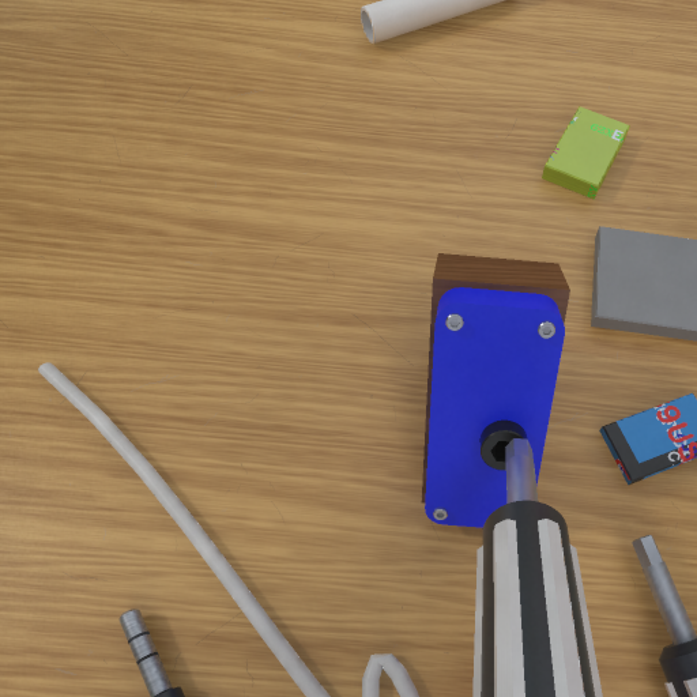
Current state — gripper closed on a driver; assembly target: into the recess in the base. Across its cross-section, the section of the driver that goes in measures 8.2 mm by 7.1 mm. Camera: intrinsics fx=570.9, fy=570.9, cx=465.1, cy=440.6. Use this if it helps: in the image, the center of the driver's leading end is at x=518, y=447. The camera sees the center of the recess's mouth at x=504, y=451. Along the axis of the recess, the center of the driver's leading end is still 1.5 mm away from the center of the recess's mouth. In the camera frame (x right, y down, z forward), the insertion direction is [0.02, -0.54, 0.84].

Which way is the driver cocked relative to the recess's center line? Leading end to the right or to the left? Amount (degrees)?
Right, 1°
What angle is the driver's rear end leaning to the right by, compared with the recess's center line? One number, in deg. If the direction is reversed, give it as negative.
-1
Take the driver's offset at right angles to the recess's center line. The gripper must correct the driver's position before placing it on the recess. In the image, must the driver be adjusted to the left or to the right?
To the left
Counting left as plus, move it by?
4.5 mm
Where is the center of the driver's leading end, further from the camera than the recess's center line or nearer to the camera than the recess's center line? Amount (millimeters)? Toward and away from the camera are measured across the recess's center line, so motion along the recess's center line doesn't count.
Nearer, 2.0 mm
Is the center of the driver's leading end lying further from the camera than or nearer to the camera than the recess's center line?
Nearer
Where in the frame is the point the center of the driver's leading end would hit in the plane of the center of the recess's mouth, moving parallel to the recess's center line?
x=518, y=444
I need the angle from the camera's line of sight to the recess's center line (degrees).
34°
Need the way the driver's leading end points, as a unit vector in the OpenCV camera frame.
[0.04, -0.54, 0.84]
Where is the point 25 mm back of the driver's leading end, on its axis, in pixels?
x=522, y=498
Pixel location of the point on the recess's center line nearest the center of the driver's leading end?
x=504, y=454
